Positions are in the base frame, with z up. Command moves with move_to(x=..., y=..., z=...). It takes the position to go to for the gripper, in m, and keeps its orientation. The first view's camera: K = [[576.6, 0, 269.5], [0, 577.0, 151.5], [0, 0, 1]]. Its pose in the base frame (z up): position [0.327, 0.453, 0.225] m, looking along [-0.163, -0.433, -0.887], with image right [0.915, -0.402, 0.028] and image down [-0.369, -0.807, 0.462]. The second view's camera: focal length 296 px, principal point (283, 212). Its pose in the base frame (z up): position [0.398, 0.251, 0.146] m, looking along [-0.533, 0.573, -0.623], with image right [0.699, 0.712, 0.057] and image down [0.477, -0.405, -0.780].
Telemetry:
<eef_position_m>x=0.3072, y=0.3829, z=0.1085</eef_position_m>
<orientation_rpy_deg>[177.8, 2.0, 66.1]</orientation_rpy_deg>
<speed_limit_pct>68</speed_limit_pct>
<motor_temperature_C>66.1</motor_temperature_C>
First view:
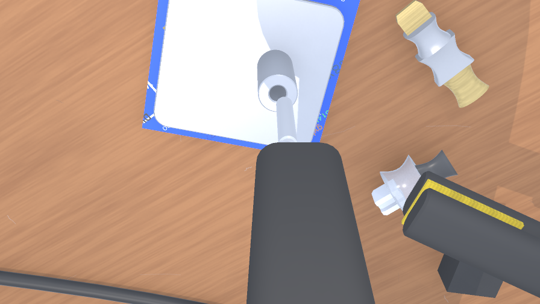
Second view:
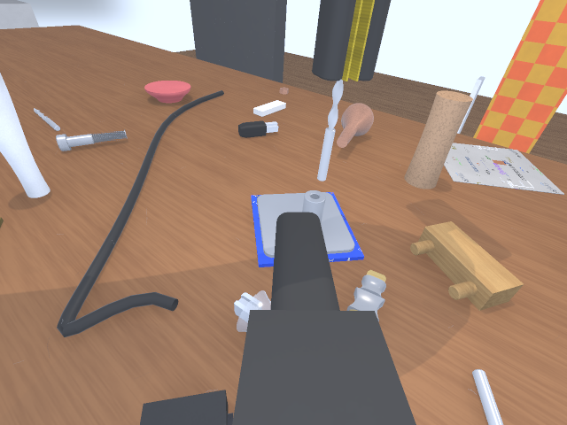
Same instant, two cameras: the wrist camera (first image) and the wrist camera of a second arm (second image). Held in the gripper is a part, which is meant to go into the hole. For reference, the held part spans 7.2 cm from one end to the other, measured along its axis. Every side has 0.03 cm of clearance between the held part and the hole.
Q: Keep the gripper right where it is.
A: move_to(x=0.3072, y=0.3829, z=0.1085)
